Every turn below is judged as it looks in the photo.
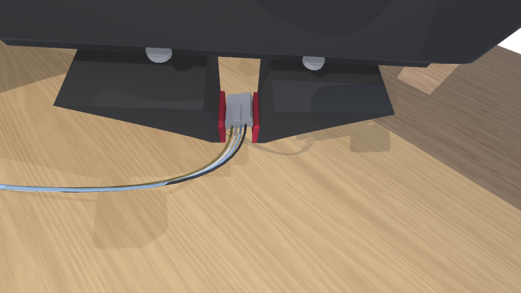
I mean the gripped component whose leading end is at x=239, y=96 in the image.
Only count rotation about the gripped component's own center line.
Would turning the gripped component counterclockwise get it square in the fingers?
No
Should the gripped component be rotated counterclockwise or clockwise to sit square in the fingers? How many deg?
Clockwise, 16 deg
